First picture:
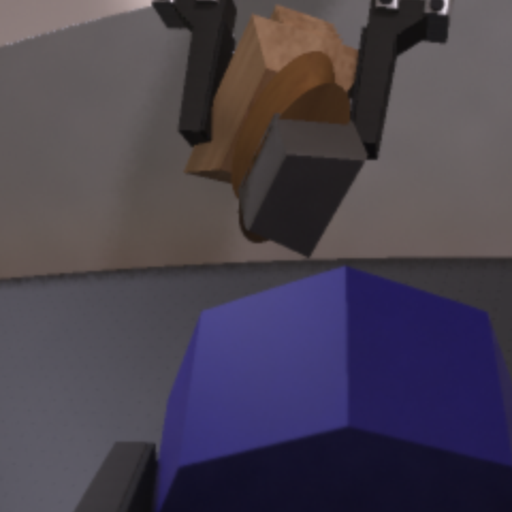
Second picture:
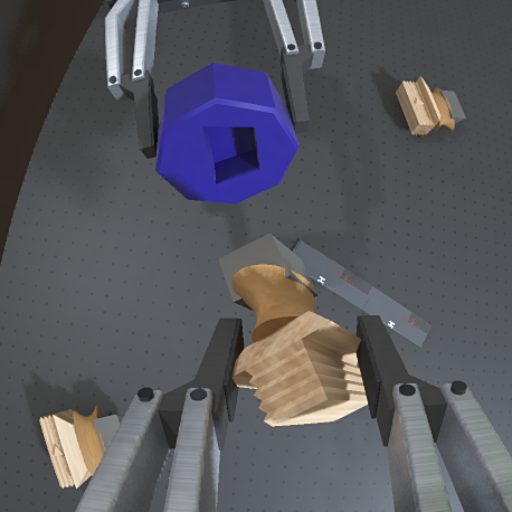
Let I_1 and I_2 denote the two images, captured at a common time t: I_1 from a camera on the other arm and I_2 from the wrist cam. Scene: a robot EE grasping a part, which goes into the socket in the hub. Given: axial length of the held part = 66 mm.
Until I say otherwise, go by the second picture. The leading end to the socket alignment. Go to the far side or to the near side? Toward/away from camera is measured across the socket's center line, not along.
near side
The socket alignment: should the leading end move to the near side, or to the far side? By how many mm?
near side, 2.2 mm
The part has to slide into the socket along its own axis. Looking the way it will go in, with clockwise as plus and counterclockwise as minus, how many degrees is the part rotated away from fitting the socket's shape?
-26°
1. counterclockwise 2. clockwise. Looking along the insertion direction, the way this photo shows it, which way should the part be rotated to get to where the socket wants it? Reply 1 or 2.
2
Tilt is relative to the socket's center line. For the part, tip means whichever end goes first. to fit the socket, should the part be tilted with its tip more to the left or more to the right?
right
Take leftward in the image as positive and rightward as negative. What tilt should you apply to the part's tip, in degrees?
-12°
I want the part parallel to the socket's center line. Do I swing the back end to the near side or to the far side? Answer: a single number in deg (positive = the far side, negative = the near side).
0
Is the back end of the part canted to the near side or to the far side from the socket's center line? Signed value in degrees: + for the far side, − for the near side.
0
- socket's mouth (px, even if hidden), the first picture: (324, 381)
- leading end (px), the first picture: (302, 202)
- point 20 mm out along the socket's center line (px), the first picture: (325, 311)
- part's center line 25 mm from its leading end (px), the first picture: (287, 151)
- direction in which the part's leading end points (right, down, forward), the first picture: [0.20, 0.80, -0.57]
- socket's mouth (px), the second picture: (233, 153)
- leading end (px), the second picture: (264, 259)
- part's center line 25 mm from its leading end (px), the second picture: (287, 311)
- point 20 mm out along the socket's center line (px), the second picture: (237, 181)
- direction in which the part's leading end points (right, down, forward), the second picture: [-0.37, -0.83, 0.41]
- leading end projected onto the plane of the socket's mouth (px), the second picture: (246, 154)
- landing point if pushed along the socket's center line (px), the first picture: (293, 388)
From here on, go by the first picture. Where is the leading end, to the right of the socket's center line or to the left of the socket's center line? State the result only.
left
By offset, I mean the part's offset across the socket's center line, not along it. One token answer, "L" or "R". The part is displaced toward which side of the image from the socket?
L
